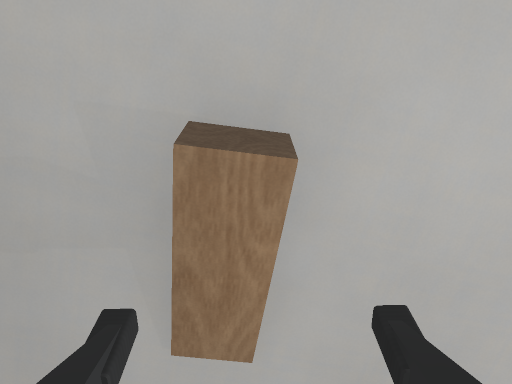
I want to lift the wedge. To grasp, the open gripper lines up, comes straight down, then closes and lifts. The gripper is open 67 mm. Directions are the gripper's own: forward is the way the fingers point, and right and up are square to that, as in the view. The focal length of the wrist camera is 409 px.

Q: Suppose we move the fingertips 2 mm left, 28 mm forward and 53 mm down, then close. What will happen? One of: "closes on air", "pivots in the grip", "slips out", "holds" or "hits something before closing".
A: closes on air

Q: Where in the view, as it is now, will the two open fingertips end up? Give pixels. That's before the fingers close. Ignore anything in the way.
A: (166, 380) and (335, 378)

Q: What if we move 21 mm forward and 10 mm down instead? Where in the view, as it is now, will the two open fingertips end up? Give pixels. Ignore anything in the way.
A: (157, 304) and (352, 301)
